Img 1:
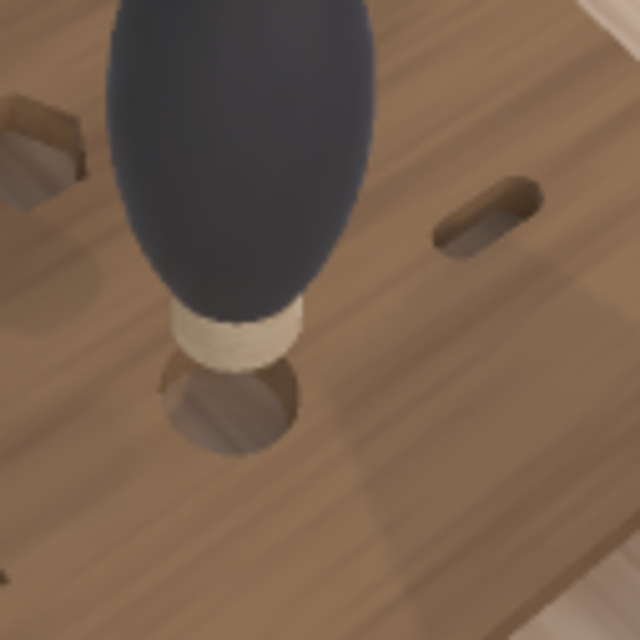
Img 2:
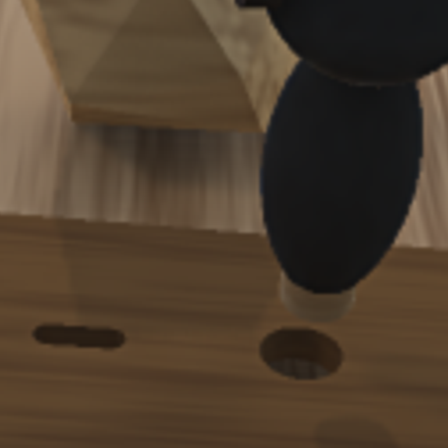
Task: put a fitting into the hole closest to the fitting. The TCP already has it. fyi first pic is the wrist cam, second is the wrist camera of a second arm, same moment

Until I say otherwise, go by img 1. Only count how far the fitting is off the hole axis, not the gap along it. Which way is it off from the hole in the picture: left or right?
Left
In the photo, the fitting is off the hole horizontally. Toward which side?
The left side
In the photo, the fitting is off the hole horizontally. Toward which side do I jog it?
The right side
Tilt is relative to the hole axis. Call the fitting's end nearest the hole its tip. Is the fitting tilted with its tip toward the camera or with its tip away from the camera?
It's tilted 6.5° with its tip toward the camera.
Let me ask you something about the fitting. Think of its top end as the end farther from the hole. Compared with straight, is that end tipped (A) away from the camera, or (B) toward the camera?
A
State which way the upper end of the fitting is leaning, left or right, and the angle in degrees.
Left, 8.8 degrees
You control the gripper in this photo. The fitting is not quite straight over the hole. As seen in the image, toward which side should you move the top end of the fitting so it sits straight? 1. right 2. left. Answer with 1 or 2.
1
